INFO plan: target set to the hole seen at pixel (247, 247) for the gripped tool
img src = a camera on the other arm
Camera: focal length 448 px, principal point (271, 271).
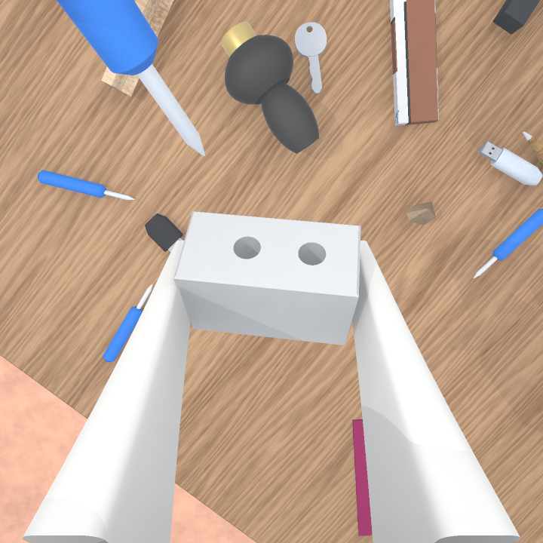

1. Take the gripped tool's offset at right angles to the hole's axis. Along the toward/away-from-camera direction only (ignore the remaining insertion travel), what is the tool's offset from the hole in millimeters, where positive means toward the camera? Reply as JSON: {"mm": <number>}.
{"mm": -10.7}
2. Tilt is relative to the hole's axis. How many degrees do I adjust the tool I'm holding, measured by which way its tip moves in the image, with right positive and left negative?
-20.3°
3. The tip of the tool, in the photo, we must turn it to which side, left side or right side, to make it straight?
left
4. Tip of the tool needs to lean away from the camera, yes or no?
Yes
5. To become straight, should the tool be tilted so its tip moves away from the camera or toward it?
It should be tilted so its tip moves away from the camera.
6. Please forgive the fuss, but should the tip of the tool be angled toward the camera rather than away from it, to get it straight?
No
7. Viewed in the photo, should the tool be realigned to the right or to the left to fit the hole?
Right
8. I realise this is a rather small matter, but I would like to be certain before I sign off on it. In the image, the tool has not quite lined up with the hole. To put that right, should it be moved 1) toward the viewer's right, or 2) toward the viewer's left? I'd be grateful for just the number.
1
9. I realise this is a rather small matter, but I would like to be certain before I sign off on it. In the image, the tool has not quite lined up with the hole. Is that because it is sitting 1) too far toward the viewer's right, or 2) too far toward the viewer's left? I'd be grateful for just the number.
2
